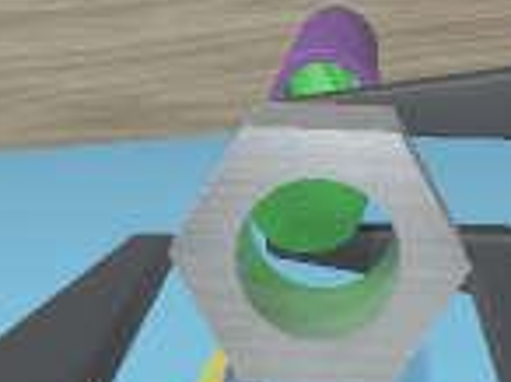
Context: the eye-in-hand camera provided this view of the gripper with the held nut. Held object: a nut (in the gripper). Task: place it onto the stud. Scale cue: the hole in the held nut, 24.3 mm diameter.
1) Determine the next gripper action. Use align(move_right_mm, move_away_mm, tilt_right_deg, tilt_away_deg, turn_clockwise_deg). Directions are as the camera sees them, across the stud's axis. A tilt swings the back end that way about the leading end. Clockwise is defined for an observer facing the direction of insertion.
align(-3.5, 3.5, -1, 2, 0)
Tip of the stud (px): (305, 195)
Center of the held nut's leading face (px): (322, 217)
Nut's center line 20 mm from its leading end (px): (317, 258)
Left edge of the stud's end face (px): (249, 184)
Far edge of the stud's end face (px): (296, 249)
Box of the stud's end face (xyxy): [249, 139, 363, 250]
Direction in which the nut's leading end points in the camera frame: [0.08, -0.09, 0.99]
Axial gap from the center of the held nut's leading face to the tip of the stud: 20.6 mm
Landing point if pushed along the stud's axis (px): (327, 181)
